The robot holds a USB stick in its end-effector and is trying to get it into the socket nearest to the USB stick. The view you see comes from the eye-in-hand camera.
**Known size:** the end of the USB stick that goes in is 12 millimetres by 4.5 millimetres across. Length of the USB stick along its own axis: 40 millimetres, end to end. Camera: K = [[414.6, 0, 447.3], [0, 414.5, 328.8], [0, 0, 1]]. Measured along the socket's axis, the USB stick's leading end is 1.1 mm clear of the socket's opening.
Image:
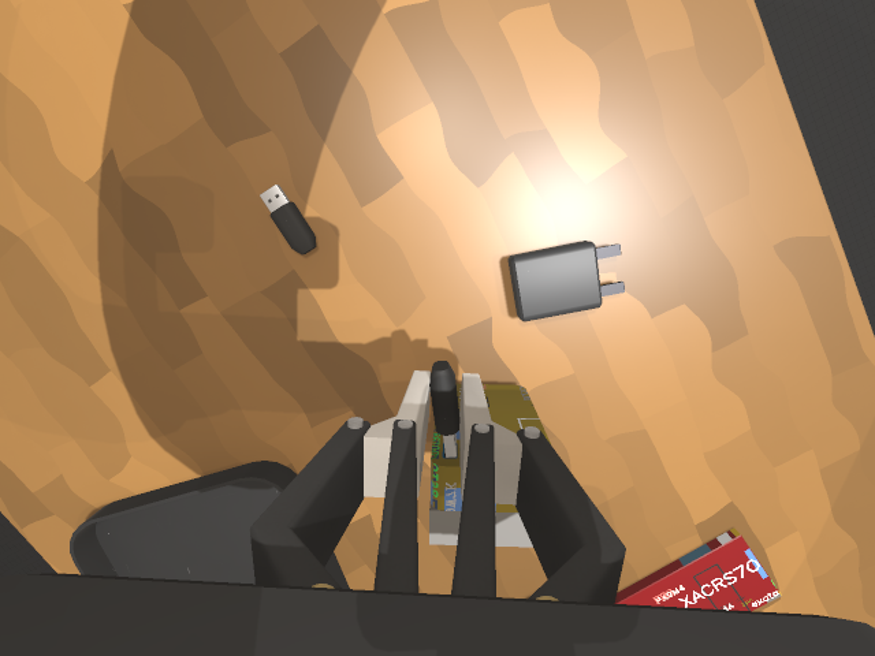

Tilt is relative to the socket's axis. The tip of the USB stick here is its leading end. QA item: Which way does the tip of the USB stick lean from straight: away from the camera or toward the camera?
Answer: The tip leans 6.9° away from the camera.
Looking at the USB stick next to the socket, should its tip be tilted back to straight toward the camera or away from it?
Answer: Its tip should be tilted back toward the camera.
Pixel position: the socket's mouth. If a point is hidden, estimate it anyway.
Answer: [449, 450]
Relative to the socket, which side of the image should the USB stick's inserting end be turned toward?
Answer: Left
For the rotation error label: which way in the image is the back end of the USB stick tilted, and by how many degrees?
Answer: Left, 7.2°
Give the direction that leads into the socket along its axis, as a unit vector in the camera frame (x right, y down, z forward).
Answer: [-0.02, 0.97, 0.23]
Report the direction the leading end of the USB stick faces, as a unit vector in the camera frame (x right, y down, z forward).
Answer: [0.11, 0.93, 0.34]
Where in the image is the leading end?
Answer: [451, 448]
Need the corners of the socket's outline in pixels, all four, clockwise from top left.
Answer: [444, 442], [455, 443], [455, 457], [444, 457]
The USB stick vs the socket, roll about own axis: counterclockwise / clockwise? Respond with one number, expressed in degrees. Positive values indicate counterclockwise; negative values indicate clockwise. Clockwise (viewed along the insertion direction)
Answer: 0.0
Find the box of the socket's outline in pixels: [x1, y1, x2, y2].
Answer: [444, 442, 455, 457]
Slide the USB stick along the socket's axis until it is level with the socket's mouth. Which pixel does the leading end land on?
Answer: [451, 451]
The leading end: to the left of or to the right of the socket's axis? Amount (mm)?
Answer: right, 0.5 mm
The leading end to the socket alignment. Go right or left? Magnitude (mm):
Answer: left, 0.5 mm
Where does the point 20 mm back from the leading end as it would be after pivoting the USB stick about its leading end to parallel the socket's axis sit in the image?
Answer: [452, 406]
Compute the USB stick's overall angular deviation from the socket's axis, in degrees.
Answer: 10.0°
